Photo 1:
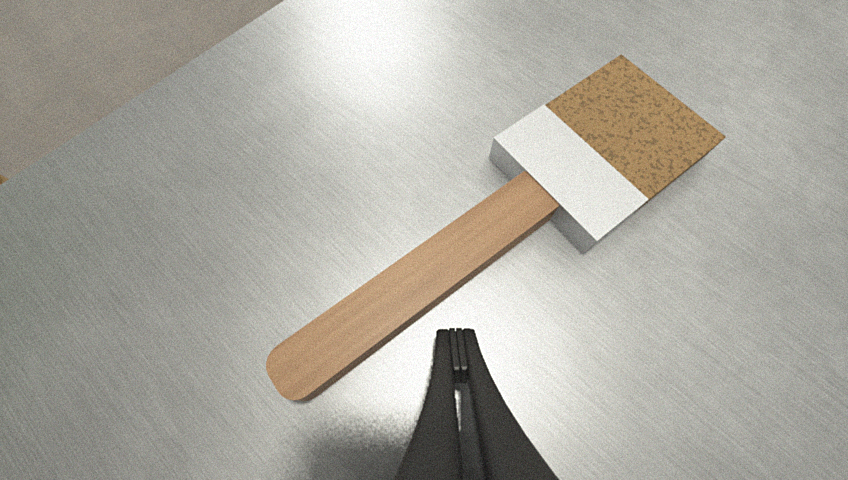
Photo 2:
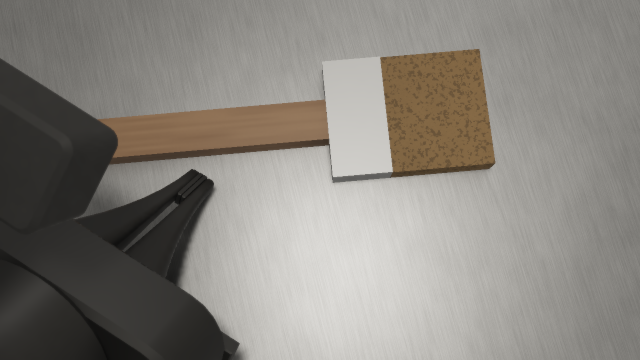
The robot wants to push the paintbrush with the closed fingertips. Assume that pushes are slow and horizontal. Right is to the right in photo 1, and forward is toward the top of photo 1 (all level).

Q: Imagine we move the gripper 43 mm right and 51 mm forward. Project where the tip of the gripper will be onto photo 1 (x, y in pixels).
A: (568, 194)

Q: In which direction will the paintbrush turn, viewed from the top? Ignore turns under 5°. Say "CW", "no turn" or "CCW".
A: no turn

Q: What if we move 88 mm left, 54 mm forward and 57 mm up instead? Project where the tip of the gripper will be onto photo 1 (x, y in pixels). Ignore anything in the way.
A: (100, 68)
